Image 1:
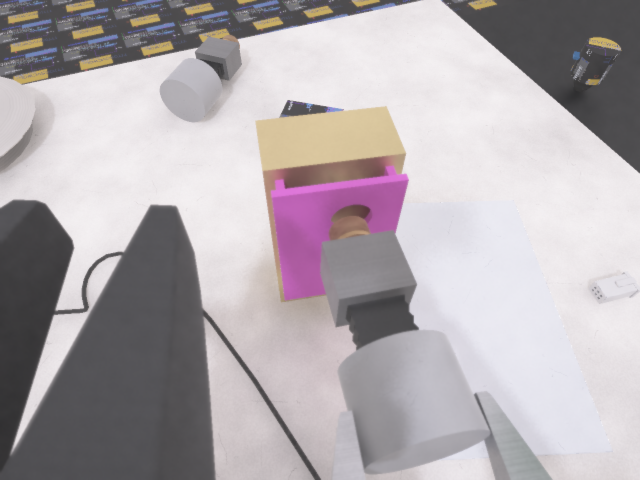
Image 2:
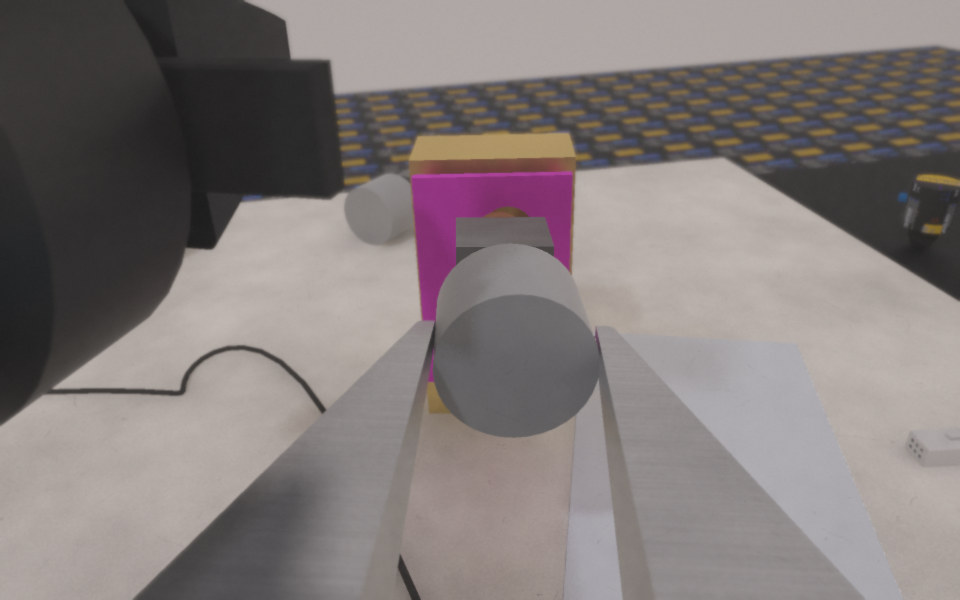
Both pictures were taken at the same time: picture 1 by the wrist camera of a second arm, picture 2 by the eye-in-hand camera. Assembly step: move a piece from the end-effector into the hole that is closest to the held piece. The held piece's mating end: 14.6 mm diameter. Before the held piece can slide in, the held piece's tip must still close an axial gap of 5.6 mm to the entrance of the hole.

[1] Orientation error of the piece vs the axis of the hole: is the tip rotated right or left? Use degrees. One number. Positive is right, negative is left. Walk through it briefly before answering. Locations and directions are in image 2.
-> Tip at (498, 233)
50 mm back along its center line: (508, 309)
If it were straight, that would be at (497, 317)
The difference has a component of 11.2 px right
At about 4.21 px/mm, that's 11.2 / 4.21 = 2.7 mm
Its back end leans asin(2.7 / 50) = 3° that way, so its tip points left
=> -3

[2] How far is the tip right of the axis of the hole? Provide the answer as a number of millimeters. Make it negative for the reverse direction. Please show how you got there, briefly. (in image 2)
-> Tip at (498, 233), hole at (507, 231)
Gap along the axis ≈ 5.6 mm
Pushed straight in, it lands at (498, 226)
Its miss has a component of 9.5 px left
Scale that way ≈ 3.26 px/mm
Offset = 9.5 / 3.26 = 2.9 mm
=> -2.9

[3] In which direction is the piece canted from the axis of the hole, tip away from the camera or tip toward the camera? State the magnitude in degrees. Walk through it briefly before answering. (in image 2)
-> Tip at (498, 233)
50 mm back along its center line: (508, 309)
If it were straight, that would be at (497, 317)
The difference has a component of 8.2 px toward the camera
At about 3.65 px/mm, that's 8.2 / 3.65 = 2.2 mm
Its back end leans asin(2.2 / 50) = 3° that way, so its tip points away from the camera
=> away, 3°

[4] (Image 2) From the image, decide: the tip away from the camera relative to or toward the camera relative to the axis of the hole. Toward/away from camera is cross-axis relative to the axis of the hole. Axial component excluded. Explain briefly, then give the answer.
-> Image 2: tip at (498, 233), hole at (507, 231)
Image 1: tip at (347, 228), hole at (351, 218)
Let g be the gap along the axis, d the offset away from image 2's camera, and s the offset to the right in image 2
s ≈ -2.9 mm
In image 2 it looks 0.8 mm out along the axis: 0.4 g + 0.92 d + 0.02 s = 0.8
In image 1 it looks 3.2 mm out along the axis: 0.8 g + 0.58 d + 0.14 s = 3.2
Solving: g = 5.6 mm, d = -1.5 mm
=> toward
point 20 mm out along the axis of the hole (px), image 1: (364, 262)
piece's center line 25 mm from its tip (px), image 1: (367, 285)
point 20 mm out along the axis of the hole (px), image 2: (508, 259)
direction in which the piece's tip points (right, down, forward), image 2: [-0.02, -0.44, 0.90]
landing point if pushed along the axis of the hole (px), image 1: (344, 217)
